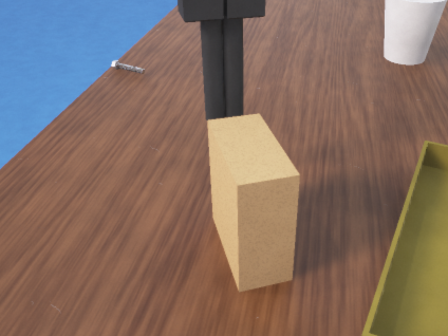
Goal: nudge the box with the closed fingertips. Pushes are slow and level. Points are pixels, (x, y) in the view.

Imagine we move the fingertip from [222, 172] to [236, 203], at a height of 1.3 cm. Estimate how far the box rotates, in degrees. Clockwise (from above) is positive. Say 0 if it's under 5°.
0

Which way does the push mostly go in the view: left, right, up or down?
down
